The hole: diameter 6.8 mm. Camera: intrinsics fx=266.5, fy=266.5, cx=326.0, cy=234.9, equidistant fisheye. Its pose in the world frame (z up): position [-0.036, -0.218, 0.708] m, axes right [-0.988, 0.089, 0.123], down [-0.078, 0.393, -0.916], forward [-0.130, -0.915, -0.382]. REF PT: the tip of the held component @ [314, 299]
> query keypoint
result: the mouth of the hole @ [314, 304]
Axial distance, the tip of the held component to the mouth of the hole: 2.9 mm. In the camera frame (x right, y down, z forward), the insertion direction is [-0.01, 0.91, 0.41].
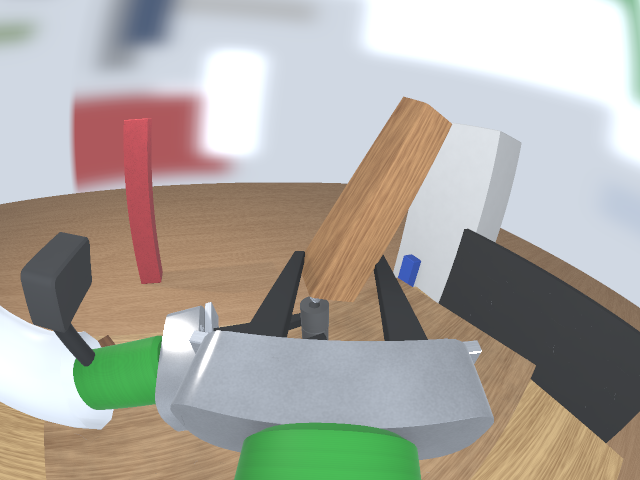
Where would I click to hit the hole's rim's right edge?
[320, 304]

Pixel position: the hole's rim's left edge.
[308, 304]

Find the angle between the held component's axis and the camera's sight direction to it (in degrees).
53 degrees

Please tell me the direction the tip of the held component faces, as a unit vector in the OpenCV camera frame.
[-0.44, 0.80, 0.41]

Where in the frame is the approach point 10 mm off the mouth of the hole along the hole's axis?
[314, 291]

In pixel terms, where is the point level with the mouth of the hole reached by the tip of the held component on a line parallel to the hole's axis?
[314, 303]

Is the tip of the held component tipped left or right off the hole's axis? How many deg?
Left, 26 degrees

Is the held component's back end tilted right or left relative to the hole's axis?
Right

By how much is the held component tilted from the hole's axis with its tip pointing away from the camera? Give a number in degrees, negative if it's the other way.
+4

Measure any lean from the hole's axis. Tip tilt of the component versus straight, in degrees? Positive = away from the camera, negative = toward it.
+4°

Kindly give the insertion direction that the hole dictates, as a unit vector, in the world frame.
[-0.12, -0.02, -0.99]

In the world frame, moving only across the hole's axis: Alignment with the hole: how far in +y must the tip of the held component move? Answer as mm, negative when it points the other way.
+1.2

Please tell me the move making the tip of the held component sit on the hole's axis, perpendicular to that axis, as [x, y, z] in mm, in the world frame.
[0.2, 1.2, -0.1]

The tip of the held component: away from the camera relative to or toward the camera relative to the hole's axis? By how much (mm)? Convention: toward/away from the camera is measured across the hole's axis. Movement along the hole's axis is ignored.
Away, 1.2 mm

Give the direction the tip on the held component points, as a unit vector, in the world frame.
[0.32, -0.10, -0.94]
